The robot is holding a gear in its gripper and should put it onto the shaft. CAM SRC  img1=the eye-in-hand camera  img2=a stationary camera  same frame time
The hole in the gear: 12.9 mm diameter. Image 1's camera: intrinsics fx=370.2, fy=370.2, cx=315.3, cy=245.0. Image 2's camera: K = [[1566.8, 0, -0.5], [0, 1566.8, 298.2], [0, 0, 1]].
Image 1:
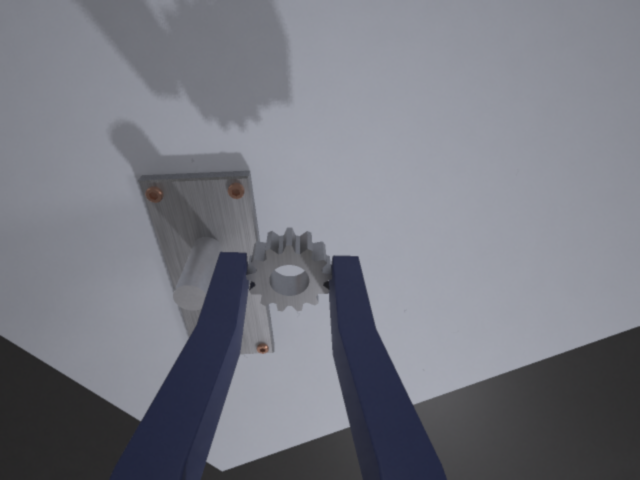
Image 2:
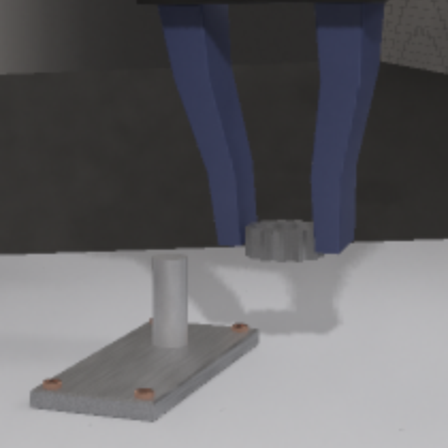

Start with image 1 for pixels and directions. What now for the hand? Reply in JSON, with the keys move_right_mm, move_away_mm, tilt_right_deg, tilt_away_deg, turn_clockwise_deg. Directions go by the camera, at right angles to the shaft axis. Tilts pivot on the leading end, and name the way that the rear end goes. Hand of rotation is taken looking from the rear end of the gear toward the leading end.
{"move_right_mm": -31.3, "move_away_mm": 25.0, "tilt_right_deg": 0, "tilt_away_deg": 0, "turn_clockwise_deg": 0}
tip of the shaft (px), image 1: (190, 298)
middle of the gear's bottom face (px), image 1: (290, 261)
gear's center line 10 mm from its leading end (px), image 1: (289, 280)
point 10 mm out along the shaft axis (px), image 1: (183, 318)
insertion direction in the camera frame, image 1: [-0.04, -0.57, 0.82]
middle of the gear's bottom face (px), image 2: (285, 255)
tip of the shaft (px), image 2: (169, 256)
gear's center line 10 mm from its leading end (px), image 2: (285, 226)
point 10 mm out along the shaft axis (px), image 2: (169, 228)
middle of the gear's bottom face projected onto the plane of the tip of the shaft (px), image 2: (285, 255)
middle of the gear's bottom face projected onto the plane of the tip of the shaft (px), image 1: (290, 261)
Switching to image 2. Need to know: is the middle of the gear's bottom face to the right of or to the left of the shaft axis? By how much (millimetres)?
right, 40.1 mm
